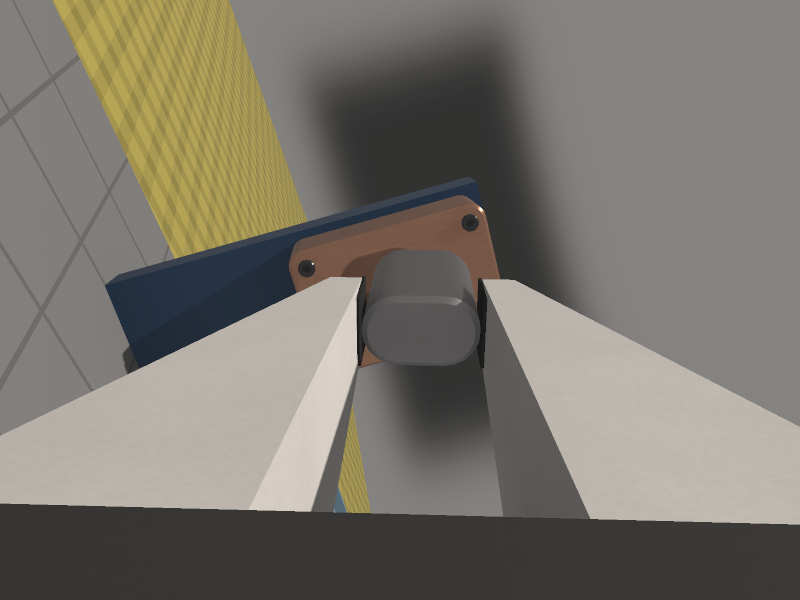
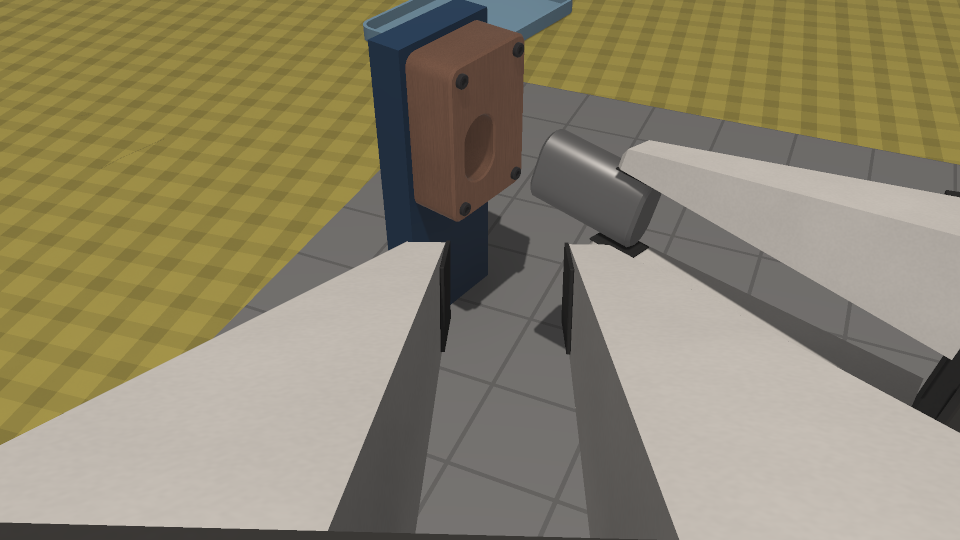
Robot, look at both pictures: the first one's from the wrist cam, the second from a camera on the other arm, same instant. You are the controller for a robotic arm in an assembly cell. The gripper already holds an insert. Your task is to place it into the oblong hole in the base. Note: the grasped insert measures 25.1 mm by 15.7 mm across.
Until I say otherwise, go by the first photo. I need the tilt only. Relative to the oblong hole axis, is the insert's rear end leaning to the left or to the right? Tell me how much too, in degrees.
left, 7°

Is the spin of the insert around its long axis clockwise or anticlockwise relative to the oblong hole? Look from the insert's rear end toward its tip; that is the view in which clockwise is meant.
clockwise

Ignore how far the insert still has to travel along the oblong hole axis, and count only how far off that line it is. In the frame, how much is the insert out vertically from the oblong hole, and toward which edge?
10 mm, toward the top edge

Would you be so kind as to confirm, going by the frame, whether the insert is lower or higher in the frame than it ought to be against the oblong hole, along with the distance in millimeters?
Higher, 10 mm

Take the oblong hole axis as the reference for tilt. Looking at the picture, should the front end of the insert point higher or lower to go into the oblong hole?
lower

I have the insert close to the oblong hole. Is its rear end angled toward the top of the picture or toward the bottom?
Bottom
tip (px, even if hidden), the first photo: (421,277)
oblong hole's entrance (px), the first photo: (381,280)
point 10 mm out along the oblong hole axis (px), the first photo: (383,288)
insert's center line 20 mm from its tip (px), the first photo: (421,302)
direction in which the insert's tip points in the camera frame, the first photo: [0.04, -0.33, 0.94]
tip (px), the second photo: (546,161)
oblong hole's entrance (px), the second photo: (480,148)
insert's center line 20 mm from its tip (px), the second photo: (595,187)
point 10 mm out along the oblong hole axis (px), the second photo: (501,157)
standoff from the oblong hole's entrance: 34 mm
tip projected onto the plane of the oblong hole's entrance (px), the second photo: (467,130)
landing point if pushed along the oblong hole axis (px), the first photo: (409,249)

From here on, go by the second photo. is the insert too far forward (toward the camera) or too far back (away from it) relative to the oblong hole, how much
too far forward, 12 mm

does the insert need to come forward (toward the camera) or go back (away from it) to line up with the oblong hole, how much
back, 12 mm

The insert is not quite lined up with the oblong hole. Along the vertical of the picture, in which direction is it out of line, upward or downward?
Upward
